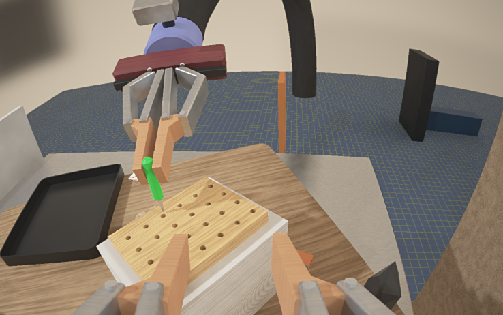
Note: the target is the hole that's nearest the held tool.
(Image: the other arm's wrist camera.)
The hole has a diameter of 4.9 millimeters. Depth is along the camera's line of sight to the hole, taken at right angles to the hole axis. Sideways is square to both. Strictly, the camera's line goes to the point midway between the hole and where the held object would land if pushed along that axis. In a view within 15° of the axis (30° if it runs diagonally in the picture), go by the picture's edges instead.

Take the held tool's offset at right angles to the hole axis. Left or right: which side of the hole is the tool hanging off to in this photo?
right
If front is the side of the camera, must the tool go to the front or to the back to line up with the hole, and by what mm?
To the front, 3.2 mm.
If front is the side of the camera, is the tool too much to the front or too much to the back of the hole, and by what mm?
Too much to the back, 3.2 mm.
